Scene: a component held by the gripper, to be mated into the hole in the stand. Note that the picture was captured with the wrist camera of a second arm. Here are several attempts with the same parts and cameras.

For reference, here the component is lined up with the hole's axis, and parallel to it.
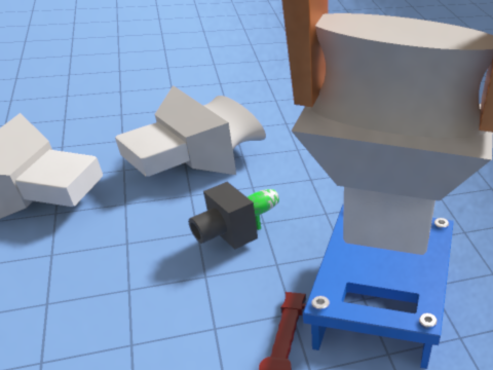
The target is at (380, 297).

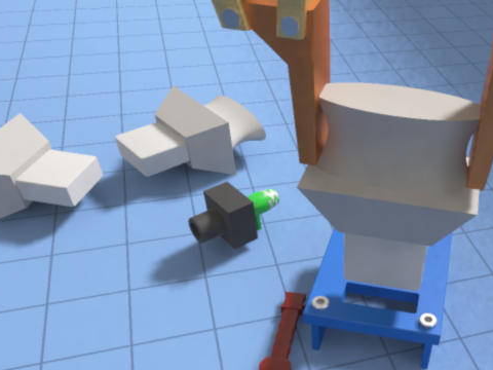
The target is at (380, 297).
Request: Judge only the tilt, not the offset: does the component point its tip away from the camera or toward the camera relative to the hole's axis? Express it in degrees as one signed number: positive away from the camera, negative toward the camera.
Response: 0
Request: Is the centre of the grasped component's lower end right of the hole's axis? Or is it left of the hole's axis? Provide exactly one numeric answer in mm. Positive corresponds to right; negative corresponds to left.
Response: +0.2
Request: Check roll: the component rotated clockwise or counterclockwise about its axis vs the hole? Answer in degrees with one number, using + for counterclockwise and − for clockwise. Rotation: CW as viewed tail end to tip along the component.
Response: 0
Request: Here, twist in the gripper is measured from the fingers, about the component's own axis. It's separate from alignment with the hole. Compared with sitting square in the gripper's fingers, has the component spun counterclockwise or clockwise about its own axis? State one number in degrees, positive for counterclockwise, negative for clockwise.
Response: 0
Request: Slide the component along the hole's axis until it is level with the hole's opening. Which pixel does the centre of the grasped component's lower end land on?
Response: (381, 293)

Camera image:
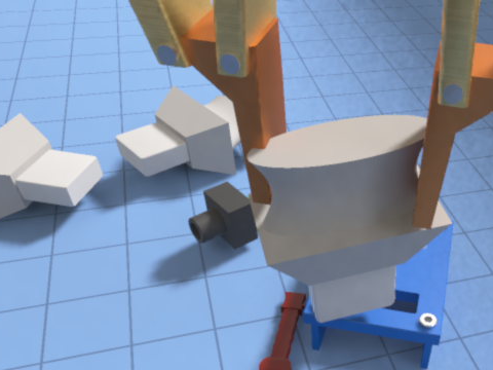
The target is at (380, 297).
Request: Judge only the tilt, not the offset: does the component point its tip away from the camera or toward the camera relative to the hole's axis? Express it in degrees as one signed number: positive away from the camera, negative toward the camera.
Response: +5
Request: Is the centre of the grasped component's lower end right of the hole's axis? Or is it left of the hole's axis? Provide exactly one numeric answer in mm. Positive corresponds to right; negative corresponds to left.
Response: -10.5
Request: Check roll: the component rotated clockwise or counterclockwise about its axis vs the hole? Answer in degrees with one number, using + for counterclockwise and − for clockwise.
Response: +28
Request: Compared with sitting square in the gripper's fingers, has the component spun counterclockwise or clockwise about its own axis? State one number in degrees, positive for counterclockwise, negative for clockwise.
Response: +28
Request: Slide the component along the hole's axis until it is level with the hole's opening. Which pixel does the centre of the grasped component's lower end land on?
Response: (352, 315)

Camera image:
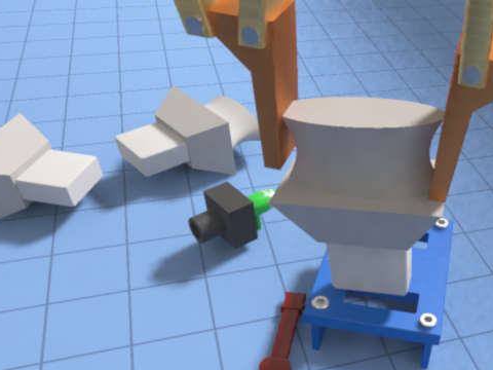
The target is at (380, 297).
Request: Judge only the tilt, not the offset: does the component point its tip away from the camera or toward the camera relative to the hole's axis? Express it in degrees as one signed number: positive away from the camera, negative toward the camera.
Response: 0
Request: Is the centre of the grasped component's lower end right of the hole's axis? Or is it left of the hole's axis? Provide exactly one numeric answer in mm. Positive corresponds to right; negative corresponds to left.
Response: -3.8
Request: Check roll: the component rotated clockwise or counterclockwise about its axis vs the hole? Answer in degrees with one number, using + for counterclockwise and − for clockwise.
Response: -3
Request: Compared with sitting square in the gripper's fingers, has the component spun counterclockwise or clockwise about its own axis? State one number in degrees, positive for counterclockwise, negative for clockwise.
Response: 0
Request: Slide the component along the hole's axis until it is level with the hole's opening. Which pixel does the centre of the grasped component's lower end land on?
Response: (371, 291)

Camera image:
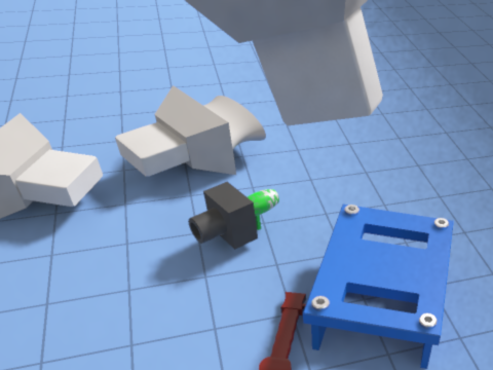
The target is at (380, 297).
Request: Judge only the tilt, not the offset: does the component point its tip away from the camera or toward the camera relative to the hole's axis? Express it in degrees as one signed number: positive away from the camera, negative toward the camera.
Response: -6
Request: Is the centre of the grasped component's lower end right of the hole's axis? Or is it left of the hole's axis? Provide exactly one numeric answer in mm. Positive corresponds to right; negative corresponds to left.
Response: -18.9
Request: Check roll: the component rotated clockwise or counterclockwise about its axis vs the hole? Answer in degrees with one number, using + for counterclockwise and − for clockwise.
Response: -10
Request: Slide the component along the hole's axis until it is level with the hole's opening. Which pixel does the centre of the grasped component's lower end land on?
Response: (332, 288)
